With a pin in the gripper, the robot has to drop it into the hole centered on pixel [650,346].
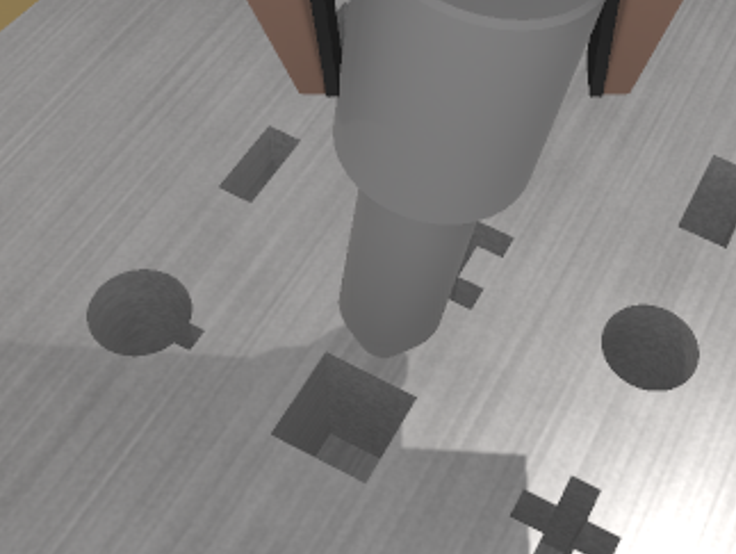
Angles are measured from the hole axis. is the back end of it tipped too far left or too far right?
right

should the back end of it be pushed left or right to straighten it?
left

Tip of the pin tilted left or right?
Left

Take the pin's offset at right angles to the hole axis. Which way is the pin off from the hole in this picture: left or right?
left

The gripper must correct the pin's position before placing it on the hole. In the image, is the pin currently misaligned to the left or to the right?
To the left

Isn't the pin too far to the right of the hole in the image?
No

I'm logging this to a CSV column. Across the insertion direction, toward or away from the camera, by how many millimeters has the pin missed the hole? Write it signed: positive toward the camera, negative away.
12.2
